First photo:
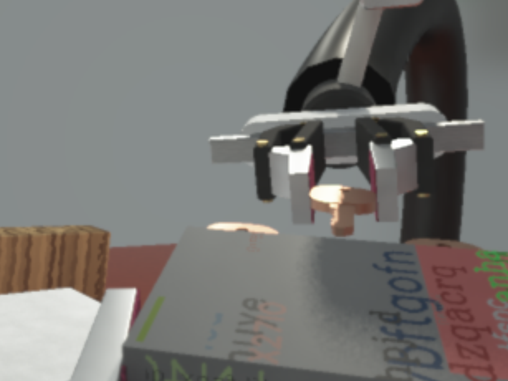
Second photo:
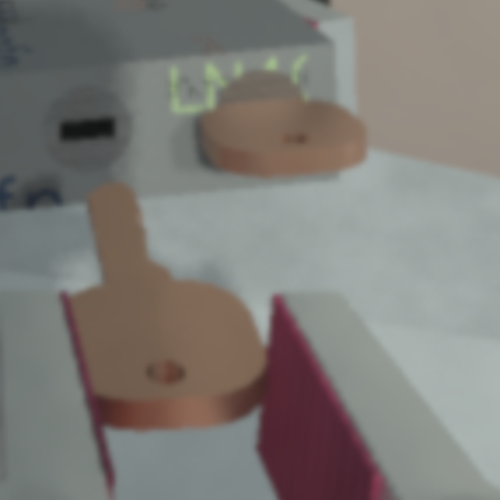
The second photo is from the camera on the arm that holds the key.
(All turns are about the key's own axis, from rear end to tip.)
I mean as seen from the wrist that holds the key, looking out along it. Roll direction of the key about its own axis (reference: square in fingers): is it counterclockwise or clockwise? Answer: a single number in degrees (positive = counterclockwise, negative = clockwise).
6
